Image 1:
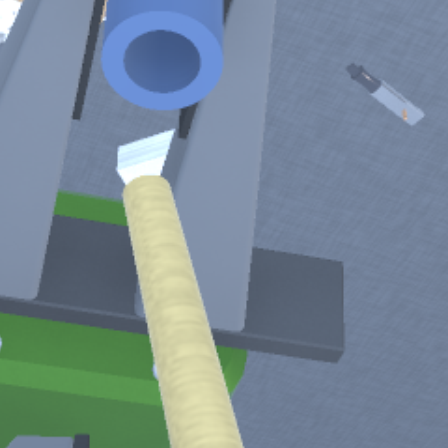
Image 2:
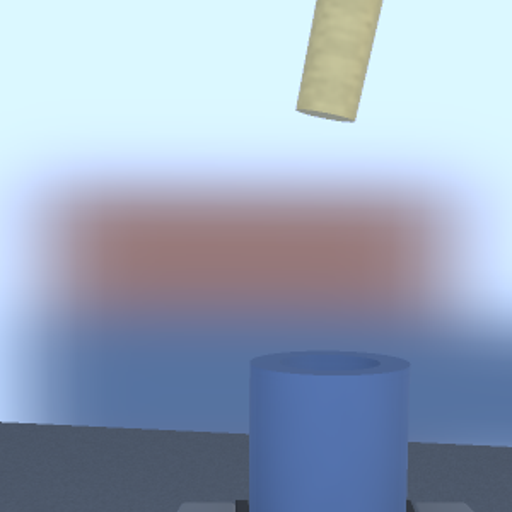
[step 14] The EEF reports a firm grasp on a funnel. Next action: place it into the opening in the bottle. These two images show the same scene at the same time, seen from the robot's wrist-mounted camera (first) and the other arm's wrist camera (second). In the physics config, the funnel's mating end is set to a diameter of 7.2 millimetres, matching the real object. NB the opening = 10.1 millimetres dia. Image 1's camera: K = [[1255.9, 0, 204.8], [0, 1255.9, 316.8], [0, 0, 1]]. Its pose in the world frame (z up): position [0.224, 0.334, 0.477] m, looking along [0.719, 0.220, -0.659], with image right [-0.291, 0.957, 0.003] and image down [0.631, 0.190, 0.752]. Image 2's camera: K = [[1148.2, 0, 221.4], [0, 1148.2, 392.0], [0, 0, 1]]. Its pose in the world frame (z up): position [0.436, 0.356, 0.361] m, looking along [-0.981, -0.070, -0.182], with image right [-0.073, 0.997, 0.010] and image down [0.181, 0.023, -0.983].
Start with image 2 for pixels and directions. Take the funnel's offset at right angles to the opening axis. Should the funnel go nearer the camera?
No
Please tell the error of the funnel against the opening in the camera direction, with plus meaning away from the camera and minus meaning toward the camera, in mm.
-1 mm
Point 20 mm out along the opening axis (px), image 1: (157, 164)
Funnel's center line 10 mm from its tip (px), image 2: (347, 8)
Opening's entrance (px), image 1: (162, 62)
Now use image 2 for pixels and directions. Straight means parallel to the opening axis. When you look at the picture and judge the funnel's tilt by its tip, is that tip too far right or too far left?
The tip is too far left.
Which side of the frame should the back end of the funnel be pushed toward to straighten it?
Left
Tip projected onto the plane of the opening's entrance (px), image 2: (321, 364)
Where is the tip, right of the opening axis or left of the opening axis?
Left
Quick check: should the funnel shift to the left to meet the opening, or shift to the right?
It should shift to the right.
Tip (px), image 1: (146, 192)
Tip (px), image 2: (325, 115)
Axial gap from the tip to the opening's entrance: 24 mm
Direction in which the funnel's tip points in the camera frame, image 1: [-0.19, -0.75, 0.64]
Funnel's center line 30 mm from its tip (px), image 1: (193, 391)
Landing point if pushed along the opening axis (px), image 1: (153, 68)
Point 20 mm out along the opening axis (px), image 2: (333, 157)
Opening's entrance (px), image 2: (329, 362)
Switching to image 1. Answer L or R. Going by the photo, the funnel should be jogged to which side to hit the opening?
R
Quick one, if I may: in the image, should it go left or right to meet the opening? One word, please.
right
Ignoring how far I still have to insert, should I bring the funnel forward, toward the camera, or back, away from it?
I should bring it forward.
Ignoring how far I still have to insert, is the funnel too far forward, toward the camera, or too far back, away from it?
It's too far back.
